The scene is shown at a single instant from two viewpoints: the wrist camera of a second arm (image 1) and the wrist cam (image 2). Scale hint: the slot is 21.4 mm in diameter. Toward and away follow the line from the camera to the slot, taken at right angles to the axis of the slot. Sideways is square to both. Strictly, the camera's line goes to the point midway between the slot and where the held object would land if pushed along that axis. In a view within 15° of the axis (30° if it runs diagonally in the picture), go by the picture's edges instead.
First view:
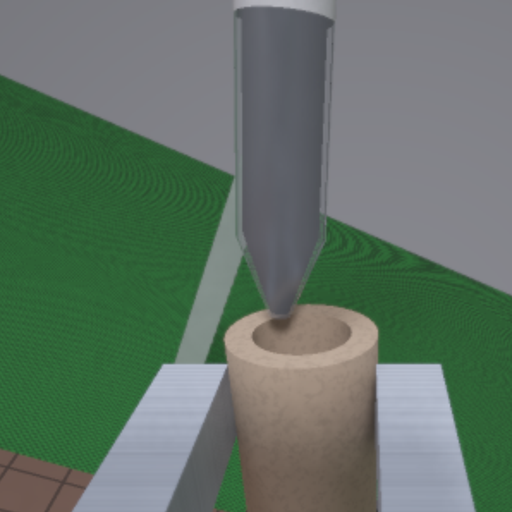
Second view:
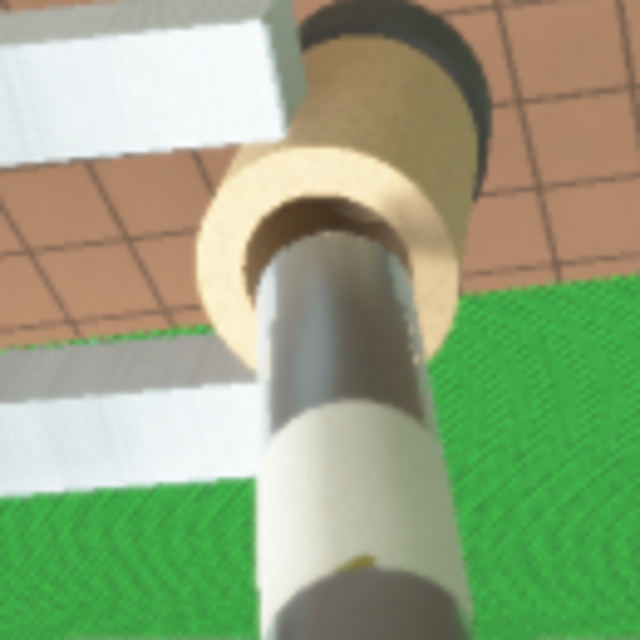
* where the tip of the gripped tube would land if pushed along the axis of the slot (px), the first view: [280, 329]
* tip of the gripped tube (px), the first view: [279, 316]

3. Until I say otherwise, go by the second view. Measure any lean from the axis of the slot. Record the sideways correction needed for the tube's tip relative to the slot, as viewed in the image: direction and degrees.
Right, 9°

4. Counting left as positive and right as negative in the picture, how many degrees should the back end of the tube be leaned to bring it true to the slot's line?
9°
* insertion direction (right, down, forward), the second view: [0.00, -0.58, 0.82]
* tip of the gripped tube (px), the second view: [331, 248]
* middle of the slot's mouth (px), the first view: [302, 333]
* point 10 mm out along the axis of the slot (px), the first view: [299, 288]
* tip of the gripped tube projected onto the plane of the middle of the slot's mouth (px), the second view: [334, 239]
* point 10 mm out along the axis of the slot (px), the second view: [318, 308]
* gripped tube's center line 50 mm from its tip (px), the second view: [351, 458]

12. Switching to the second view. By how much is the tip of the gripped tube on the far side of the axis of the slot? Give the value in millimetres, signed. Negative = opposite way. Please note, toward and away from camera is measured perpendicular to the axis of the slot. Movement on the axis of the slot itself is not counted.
-5.0

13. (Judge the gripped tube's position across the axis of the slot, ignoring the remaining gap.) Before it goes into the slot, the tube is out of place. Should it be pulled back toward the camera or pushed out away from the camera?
Pushed out
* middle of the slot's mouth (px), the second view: [328, 277]
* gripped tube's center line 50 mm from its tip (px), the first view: [284, 50]
